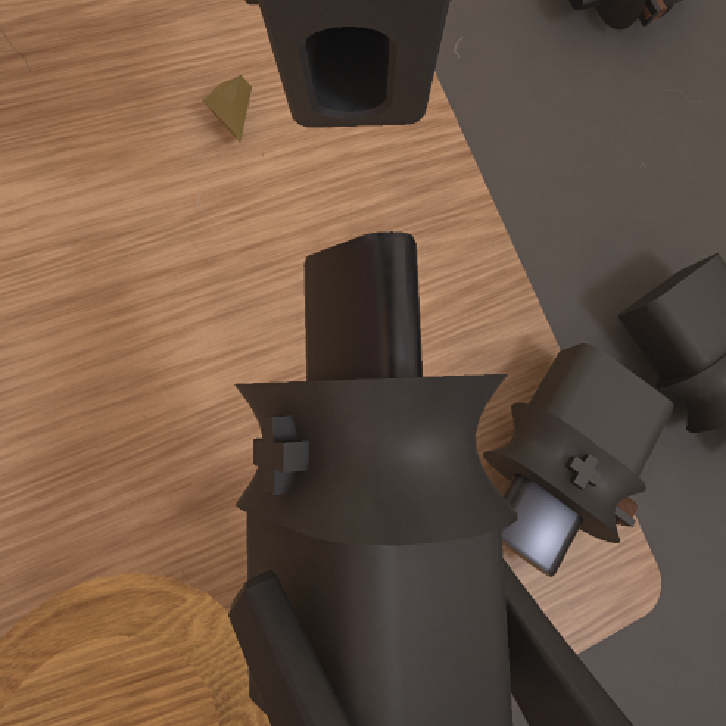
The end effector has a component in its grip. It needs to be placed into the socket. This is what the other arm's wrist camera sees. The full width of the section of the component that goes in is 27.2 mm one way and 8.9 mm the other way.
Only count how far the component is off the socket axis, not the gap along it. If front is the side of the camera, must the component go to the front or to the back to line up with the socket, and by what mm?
To the front, 5 mm.
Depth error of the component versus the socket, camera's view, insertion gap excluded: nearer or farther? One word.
farther
